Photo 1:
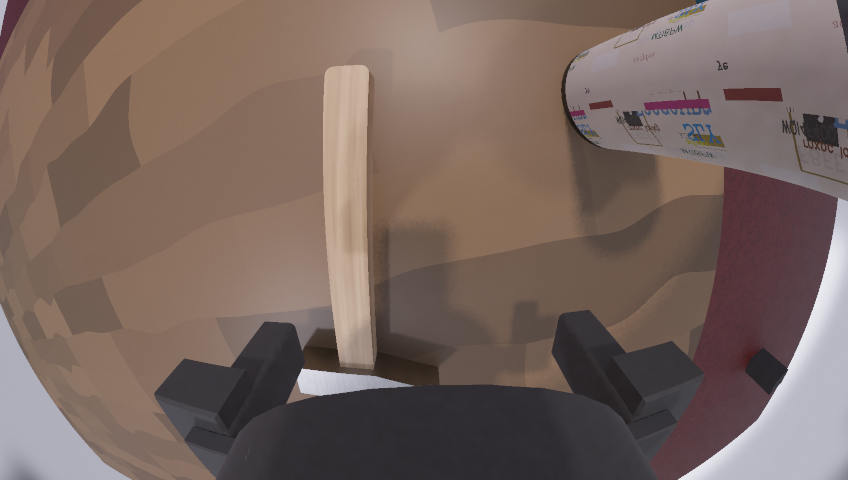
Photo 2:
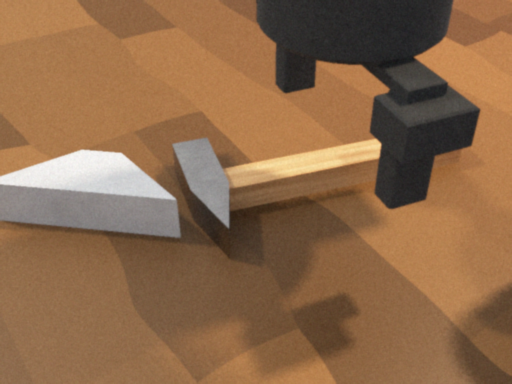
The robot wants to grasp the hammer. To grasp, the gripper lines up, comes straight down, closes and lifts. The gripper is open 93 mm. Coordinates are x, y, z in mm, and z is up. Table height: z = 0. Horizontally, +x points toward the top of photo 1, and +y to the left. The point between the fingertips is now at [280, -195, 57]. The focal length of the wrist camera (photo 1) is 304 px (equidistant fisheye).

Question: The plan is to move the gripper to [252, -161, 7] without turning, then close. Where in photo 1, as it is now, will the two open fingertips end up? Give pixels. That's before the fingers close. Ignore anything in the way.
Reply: [284, 326] and [448, 326]

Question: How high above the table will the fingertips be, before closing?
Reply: 7 mm

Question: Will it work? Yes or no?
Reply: Yes
